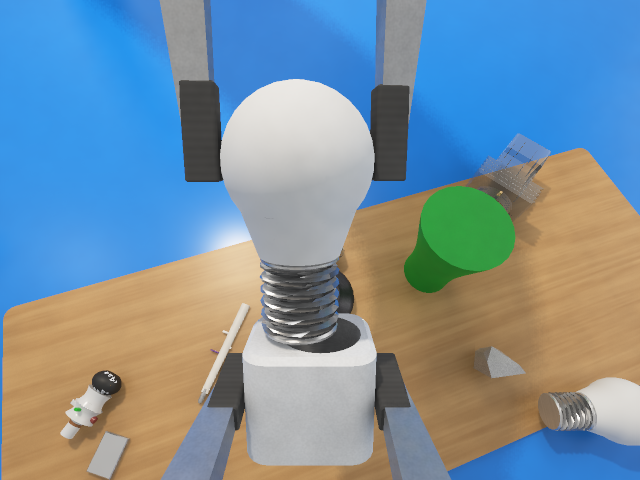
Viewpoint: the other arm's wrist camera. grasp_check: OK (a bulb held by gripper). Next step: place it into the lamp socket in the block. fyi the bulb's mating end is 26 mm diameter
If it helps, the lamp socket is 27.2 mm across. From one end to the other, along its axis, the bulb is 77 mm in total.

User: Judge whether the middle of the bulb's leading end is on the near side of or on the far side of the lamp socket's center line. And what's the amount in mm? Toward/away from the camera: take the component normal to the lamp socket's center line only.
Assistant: 0 mm
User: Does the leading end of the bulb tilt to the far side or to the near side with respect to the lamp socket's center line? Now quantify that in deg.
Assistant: 2 degrees to the far side
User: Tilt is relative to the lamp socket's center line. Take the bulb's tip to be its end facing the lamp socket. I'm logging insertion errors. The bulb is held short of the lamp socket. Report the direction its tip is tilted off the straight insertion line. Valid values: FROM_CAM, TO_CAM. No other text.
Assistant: FROM_CAM
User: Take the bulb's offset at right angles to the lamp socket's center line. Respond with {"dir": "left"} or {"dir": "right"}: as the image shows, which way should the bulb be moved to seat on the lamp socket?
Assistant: {"dir": "right"}
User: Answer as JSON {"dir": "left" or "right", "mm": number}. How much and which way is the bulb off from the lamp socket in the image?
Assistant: {"dir": "left", "mm": 7}
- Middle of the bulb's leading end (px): [300, 327]
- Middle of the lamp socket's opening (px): [320, 332]
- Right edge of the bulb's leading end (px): [335, 326]
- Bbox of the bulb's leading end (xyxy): [265, 312, 335, 345]
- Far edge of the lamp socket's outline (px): [319, 315]
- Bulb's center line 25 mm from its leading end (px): [299, 256]
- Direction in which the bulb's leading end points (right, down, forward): [0.00, 0.97, 0.24]
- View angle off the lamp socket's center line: 63 degrees
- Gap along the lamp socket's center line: 2 mm
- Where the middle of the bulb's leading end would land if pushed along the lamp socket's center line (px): [300, 332]
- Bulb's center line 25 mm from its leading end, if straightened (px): [299, 255]
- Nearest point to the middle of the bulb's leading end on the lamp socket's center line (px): [320, 326]
